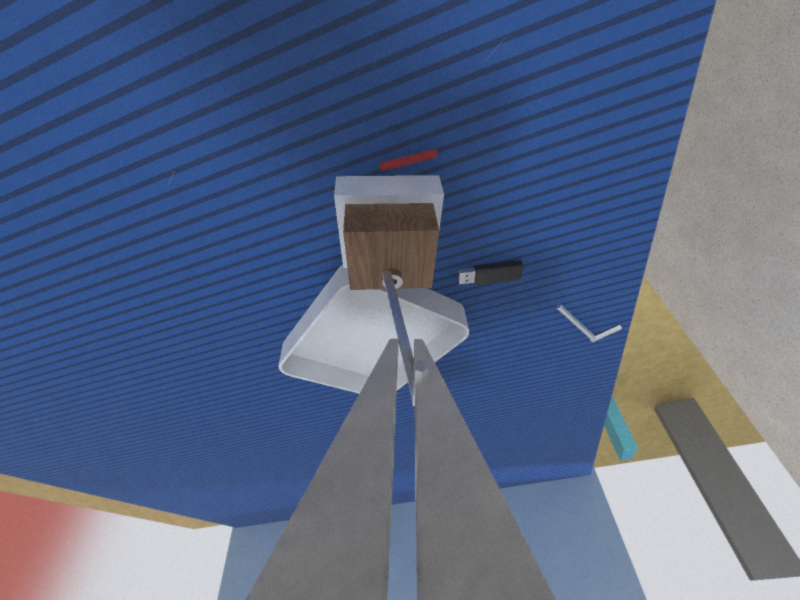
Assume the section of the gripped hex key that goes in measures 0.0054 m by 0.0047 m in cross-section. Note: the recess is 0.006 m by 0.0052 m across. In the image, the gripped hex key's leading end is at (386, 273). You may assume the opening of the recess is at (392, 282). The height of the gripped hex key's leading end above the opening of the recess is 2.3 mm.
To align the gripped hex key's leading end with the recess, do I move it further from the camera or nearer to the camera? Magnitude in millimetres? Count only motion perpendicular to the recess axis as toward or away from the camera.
10 mm further
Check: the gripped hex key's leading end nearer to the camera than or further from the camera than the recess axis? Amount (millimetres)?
10 mm nearer
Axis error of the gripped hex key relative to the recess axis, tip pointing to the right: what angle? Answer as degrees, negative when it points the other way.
-8
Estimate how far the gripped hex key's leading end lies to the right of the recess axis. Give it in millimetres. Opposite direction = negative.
-3
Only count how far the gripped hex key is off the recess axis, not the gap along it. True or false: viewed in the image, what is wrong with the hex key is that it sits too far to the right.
False
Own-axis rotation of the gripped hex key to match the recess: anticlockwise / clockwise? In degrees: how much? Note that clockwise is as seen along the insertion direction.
Hard to tell from this view: somewhere between 25° clockwise and 11° anticlockwise. A closer look or another angle would help.
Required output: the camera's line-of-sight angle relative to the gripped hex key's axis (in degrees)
45
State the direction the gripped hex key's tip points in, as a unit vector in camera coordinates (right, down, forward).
[-0.20, -0.74, 0.65]
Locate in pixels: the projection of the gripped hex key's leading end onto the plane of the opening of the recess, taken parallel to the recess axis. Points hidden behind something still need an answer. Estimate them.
(386, 270)
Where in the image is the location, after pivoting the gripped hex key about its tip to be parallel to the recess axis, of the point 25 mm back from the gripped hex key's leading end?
(388, 308)
